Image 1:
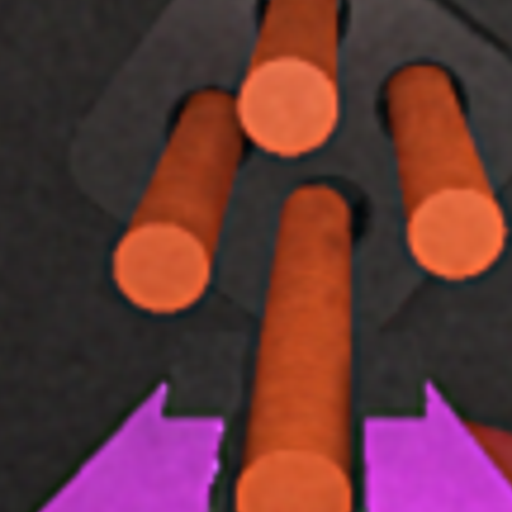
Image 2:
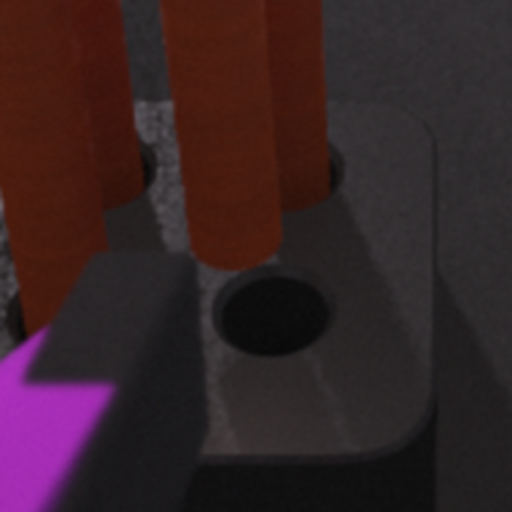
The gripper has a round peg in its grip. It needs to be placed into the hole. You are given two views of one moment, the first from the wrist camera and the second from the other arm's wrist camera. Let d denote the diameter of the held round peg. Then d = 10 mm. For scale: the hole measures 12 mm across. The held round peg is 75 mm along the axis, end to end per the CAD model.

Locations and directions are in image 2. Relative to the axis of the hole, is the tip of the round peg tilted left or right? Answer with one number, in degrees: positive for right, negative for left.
1
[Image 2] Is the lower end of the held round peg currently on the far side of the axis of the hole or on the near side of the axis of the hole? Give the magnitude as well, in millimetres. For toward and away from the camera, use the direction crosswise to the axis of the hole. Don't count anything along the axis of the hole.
far side, 2.0 mm
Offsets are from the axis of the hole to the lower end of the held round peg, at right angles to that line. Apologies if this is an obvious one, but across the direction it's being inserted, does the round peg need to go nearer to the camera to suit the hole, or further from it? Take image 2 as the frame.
nearer
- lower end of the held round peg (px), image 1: (315, 219)
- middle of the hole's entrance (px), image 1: (329, 218)
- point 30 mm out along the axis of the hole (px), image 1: (328, 294)
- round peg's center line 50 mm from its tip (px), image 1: (303, 372)
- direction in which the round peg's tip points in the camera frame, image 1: [0.01, -0.31, 0.95]
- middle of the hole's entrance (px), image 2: (274, 309)
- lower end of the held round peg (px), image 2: (235, 237)
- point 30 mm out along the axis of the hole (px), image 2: (260, 113)
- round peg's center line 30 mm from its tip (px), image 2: (214, 28)
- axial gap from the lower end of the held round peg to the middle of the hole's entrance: 10.1 mm
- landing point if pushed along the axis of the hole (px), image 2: (241, 299)
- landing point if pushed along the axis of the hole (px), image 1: (316, 197)
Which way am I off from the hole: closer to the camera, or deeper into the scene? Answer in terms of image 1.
Closer to the camera.
